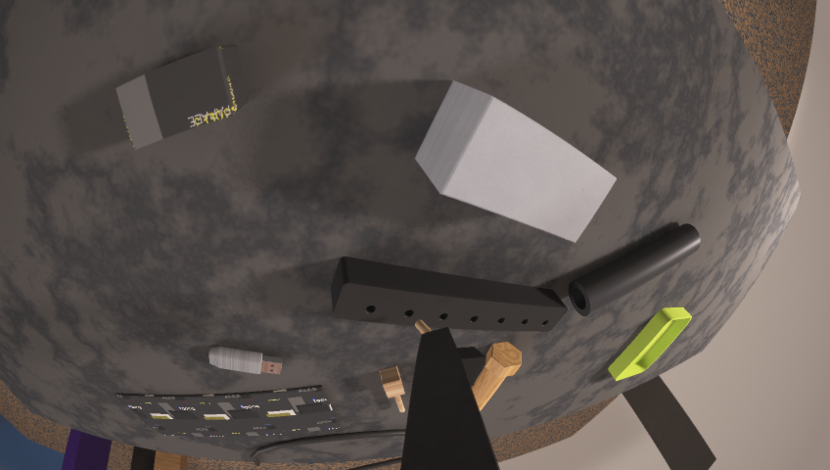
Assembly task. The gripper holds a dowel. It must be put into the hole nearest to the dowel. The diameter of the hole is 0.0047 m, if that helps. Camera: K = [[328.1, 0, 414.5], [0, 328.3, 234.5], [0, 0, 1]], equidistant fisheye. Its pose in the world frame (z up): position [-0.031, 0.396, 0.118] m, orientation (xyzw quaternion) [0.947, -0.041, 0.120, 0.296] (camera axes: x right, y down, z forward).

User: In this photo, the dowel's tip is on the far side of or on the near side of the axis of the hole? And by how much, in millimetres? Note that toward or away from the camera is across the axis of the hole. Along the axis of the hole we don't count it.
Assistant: 0 mm
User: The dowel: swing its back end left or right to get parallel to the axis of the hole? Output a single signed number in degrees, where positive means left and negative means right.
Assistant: 14.6
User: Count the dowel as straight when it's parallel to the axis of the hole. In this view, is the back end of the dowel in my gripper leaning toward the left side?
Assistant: No
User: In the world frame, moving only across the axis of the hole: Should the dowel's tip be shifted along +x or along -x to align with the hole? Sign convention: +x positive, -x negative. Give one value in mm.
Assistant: -3
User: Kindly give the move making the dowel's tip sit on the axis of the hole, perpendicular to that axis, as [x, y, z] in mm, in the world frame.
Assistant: [-2.7, -0.6, 0.0]
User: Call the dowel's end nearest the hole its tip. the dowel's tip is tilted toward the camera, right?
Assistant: no
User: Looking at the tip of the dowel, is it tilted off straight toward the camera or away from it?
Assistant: Away
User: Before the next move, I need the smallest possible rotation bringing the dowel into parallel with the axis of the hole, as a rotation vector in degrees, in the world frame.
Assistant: [15, -12, 0]
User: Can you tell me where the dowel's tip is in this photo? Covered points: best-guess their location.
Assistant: [419, 323]
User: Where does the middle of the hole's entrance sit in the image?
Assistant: [409, 313]
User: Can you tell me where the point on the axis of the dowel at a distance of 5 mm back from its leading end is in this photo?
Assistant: [424, 329]
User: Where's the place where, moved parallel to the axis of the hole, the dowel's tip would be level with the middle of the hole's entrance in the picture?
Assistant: [414, 311]
